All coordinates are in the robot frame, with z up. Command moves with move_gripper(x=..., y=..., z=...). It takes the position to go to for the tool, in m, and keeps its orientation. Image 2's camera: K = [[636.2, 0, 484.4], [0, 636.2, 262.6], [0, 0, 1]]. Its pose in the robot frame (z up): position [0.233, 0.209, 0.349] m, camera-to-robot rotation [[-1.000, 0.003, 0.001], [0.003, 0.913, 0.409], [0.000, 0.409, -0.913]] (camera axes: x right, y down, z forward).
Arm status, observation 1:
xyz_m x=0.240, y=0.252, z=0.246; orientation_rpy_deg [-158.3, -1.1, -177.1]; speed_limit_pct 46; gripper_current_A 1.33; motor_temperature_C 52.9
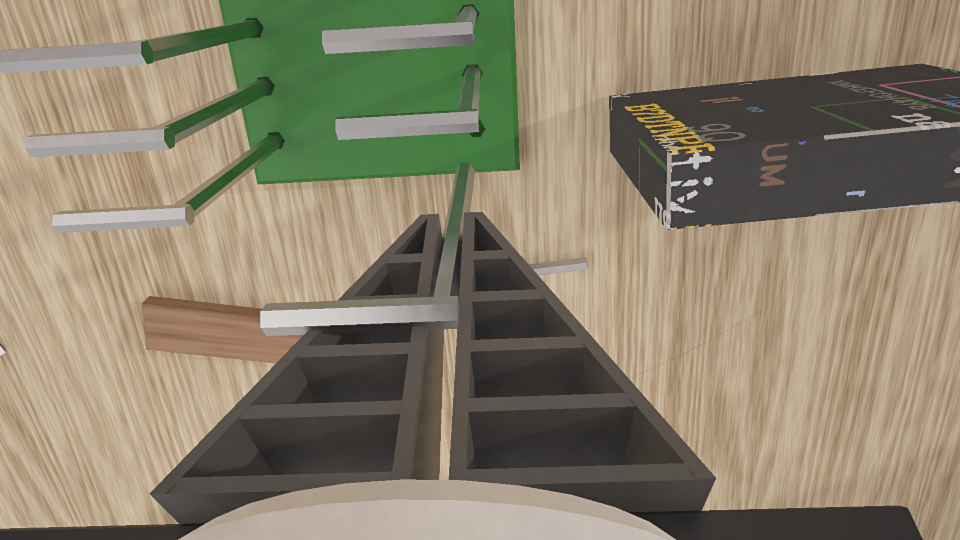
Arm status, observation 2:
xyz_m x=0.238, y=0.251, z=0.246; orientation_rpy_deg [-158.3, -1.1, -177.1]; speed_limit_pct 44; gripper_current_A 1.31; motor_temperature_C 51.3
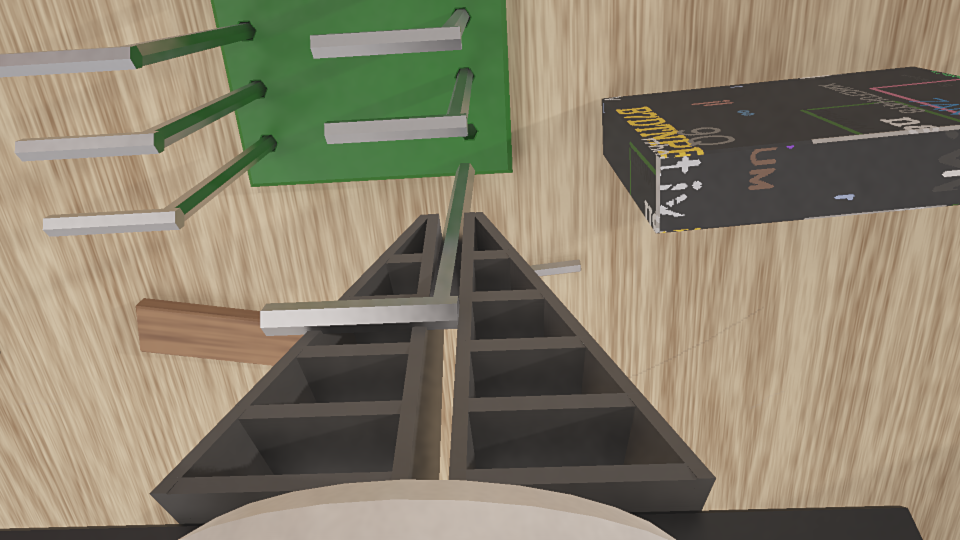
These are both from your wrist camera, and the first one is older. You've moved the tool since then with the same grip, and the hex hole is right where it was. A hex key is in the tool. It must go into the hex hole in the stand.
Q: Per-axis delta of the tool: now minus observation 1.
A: x=-0.002, y=-0.001, z=0.000
